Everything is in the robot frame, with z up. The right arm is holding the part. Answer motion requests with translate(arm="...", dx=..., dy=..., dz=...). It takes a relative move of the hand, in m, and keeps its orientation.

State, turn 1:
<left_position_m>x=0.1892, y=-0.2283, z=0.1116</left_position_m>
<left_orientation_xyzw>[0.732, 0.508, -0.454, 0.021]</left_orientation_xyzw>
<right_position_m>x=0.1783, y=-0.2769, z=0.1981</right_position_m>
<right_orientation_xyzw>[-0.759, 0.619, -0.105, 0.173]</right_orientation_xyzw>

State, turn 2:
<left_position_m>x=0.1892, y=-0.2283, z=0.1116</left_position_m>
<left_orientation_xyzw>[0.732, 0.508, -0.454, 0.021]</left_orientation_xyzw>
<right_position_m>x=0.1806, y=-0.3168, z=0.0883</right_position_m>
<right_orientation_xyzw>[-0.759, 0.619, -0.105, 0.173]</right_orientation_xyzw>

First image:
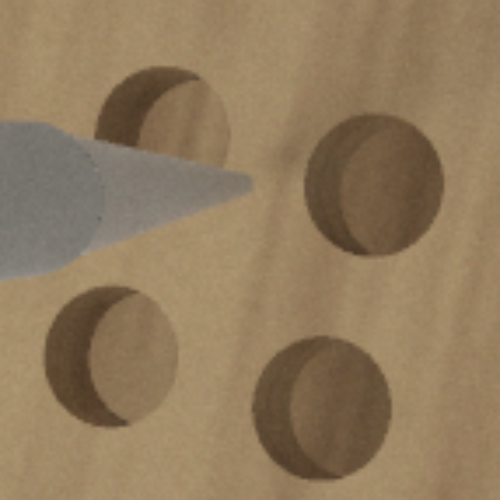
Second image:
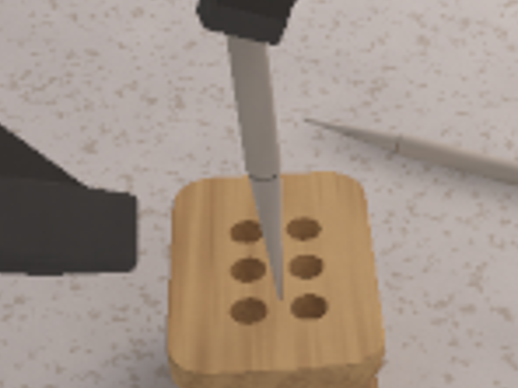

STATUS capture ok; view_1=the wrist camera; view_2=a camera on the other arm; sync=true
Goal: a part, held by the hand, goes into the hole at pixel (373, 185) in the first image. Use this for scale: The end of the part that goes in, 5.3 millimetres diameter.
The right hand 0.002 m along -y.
translate(arm="right", dx=0.0000, dy=-0.0020, dz=0.0000)

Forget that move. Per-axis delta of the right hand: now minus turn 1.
x=0.0023, y=-0.0399, z=-0.1098
